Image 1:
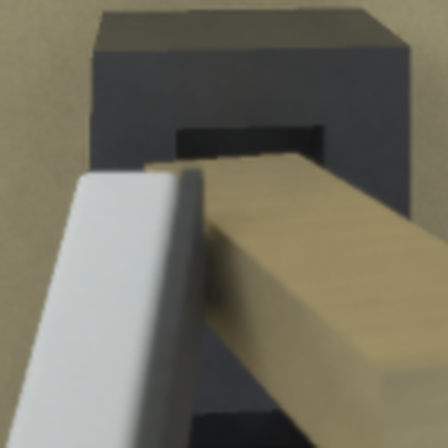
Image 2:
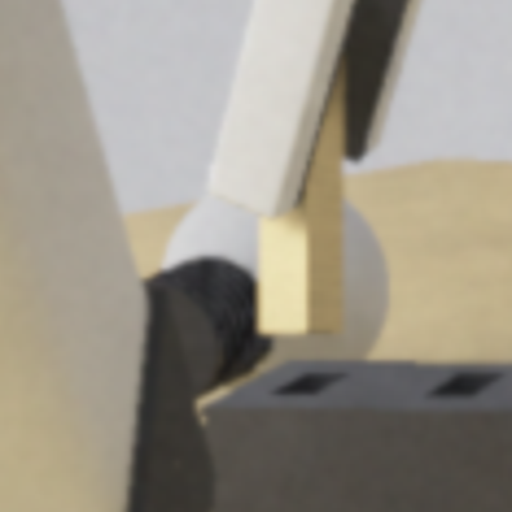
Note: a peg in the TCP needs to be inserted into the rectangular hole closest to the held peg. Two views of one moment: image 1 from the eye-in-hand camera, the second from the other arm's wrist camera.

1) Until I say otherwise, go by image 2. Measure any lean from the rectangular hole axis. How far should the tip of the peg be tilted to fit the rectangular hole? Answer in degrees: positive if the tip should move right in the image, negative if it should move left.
+6°
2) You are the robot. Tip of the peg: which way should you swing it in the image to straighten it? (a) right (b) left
a
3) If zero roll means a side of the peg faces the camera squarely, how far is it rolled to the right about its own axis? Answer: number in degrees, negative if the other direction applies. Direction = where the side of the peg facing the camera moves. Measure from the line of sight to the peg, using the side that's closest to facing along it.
-25
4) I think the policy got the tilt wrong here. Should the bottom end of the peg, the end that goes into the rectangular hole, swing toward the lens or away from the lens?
away
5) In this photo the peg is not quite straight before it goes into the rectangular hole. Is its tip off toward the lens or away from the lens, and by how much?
Toward the lens, 12°
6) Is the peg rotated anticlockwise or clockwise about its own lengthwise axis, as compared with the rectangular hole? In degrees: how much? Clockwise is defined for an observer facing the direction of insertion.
0°
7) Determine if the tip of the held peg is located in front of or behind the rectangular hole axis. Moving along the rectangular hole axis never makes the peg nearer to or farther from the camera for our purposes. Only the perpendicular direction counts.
in front
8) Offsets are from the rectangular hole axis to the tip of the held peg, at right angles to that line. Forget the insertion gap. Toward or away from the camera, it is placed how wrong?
Too much toward the camera
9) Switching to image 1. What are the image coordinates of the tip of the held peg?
[221, 202]
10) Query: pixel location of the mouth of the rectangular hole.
[250, 169]
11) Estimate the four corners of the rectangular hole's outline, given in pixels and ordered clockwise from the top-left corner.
[176, 128], [325, 125], [324, 209], [174, 214]
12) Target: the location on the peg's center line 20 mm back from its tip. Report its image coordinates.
[295, 261]
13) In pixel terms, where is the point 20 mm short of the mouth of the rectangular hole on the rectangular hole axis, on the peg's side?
[267, 222]
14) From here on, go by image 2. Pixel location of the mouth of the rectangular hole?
[310, 383]
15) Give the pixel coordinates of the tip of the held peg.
[303, 332]
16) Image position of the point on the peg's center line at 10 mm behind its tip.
[303, 262]
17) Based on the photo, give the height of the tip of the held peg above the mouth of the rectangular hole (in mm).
8.2
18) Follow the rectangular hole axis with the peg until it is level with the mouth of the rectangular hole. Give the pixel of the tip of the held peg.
[308, 388]
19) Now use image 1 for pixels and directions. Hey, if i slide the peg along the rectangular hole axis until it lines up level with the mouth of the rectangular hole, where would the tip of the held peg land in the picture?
[217, 181]
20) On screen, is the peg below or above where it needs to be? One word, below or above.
below
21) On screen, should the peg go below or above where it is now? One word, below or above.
above
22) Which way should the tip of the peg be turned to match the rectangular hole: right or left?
Right
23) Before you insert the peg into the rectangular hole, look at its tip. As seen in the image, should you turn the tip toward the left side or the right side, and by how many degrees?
The right side, 13 degrees
